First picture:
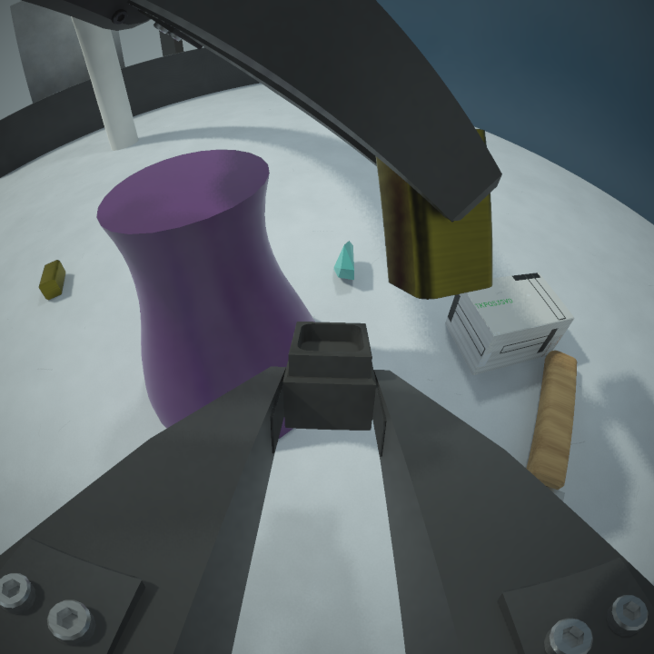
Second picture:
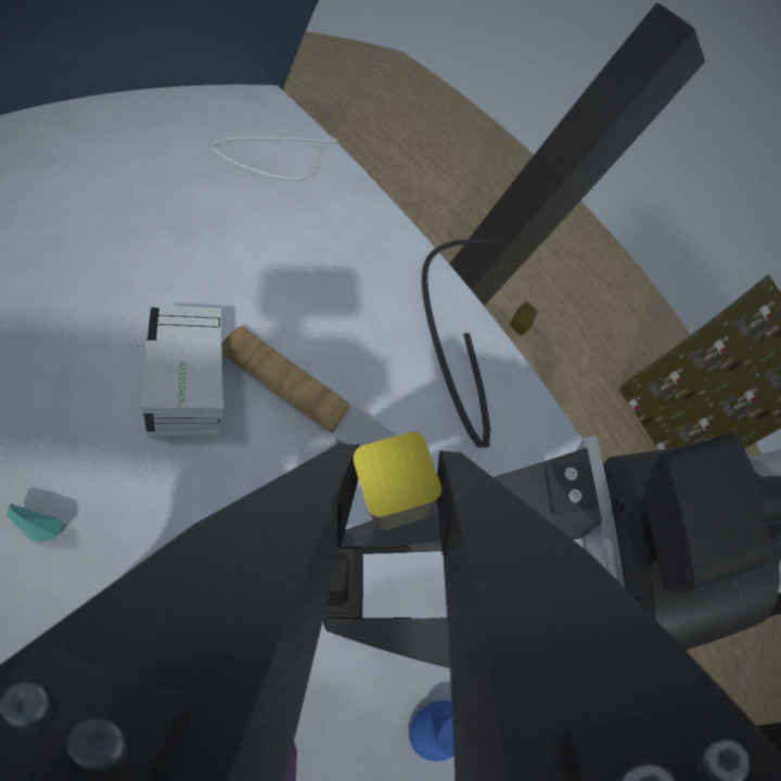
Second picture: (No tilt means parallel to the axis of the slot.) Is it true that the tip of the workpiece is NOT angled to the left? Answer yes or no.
yes
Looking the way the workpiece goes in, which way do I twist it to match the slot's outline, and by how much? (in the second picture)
Clockwise, 16°
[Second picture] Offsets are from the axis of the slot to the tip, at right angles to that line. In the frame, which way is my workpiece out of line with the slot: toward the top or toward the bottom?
top
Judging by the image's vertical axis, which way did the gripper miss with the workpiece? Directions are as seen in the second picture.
Up
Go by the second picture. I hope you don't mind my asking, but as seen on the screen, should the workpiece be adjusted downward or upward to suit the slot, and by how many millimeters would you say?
Downward, 21 mm
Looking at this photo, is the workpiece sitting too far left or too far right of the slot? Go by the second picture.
It's sitting too far right.
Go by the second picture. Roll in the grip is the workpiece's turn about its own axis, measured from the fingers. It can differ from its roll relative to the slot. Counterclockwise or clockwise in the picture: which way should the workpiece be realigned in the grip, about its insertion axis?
clockwise
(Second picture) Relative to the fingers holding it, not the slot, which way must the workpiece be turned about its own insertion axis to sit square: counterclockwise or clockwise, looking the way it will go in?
Clockwise
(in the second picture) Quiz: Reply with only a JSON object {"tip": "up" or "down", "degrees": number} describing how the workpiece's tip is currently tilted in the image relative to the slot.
{"tip": "up", "degrees": 8}
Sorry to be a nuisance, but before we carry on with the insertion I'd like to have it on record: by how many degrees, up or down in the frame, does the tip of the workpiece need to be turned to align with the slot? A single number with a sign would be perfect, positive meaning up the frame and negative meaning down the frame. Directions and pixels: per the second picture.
-8°
